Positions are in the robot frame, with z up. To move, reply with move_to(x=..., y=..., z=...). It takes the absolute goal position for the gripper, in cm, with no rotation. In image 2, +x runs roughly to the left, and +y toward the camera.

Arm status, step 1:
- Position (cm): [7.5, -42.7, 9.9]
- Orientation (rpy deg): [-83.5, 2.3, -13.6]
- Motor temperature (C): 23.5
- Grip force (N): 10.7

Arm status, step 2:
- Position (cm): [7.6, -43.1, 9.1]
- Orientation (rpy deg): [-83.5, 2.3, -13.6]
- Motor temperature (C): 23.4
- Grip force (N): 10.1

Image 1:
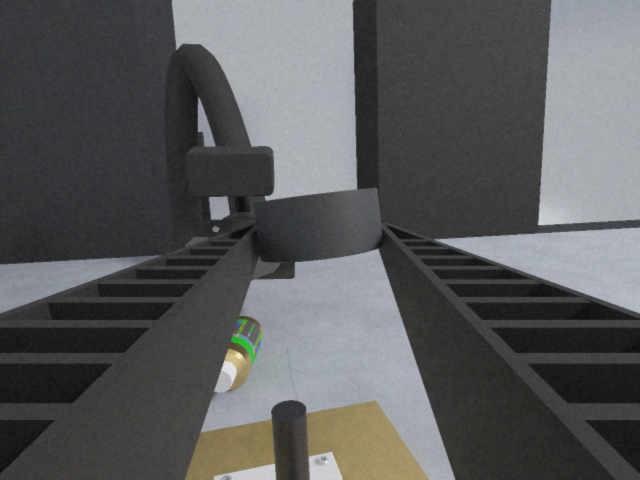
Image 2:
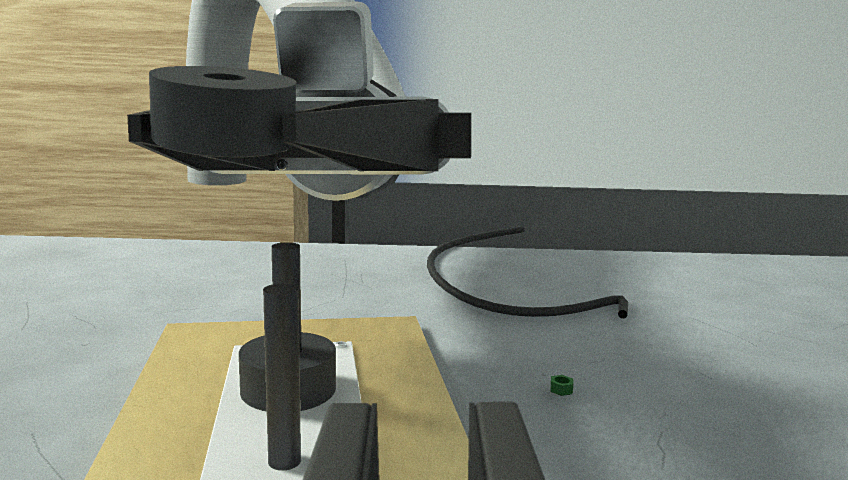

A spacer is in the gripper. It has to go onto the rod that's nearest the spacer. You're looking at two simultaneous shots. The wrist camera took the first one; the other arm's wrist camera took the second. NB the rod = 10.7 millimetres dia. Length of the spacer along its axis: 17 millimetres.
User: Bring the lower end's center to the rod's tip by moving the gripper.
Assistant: move_to(x=6.2, y=-43.9, z=4.5)

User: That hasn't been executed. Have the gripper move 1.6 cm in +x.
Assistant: move_to(x=9.2, y=-43.1, z=9.1)
